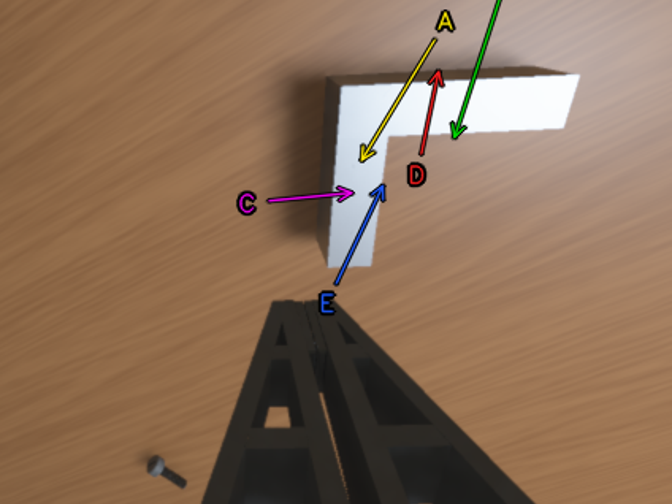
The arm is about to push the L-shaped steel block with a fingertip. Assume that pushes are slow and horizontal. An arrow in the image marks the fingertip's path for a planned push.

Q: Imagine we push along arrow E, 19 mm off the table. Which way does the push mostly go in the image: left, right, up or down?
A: up

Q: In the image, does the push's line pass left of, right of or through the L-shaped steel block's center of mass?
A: Through it

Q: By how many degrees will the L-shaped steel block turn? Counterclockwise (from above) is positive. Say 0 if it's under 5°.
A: 0
